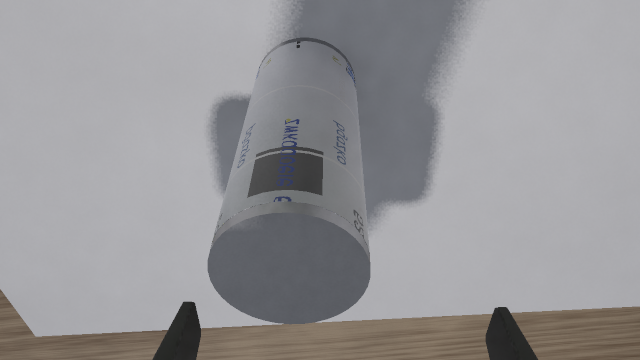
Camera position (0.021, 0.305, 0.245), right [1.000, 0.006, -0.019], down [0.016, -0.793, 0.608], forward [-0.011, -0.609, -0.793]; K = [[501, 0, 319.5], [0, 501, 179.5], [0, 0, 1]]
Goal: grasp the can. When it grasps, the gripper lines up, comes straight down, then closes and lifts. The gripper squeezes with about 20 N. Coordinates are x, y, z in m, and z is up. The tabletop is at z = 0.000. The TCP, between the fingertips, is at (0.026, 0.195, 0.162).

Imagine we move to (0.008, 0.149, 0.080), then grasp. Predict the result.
It slips out as the fingers close.
